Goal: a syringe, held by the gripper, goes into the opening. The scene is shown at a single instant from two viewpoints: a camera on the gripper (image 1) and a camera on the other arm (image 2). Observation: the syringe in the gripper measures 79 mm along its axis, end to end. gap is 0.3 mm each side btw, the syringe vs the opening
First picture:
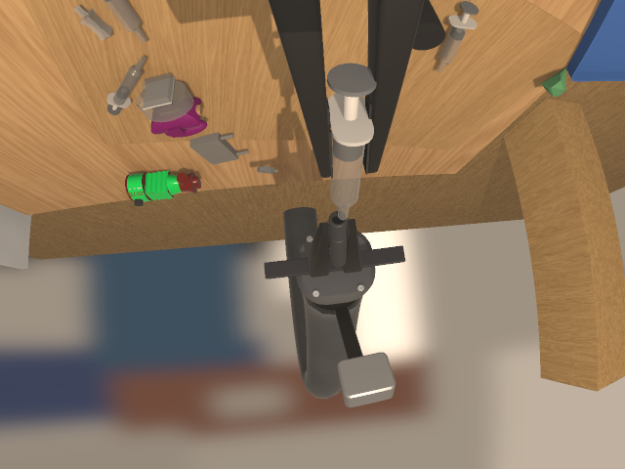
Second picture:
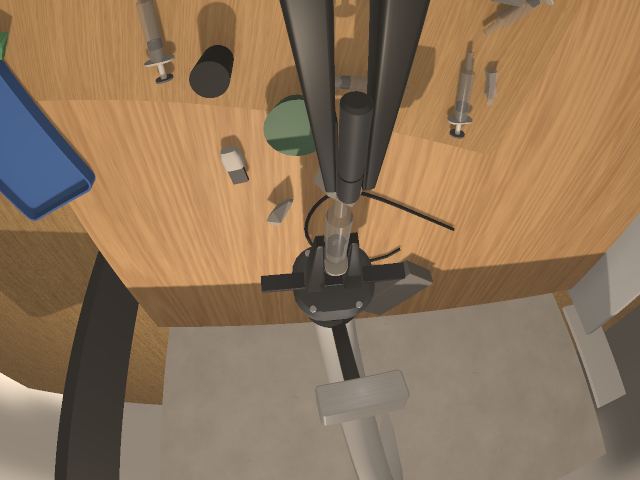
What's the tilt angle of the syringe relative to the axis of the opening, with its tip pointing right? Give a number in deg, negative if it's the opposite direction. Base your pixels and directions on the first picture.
-2

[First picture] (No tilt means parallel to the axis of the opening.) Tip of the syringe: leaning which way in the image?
Left

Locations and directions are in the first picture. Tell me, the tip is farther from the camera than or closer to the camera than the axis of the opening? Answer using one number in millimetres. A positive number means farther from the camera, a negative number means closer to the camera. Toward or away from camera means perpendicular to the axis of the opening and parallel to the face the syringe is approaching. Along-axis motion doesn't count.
0.9

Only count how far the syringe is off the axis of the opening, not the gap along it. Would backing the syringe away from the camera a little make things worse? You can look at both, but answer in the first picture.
Yes

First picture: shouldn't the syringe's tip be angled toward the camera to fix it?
yes
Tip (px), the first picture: (342, 216)
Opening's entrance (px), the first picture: (338, 218)
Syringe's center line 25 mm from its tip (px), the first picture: (345, 185)
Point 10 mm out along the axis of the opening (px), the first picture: (337, 206)
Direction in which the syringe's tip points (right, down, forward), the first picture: [0.04, 0.44, 0.90]
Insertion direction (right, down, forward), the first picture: [0.07, 0.47, 0.88]
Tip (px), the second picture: (342, 194)
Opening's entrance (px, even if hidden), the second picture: (348, 194)
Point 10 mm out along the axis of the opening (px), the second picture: (347, 206)
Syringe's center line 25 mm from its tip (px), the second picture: (338, 223)
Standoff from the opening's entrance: 0.8 mm
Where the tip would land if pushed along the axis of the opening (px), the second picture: (342, 193)
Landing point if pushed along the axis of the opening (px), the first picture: (342, 216)

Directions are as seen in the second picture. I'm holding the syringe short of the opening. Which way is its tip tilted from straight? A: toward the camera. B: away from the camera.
B

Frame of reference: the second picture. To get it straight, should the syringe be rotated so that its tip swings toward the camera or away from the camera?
Toward the camera
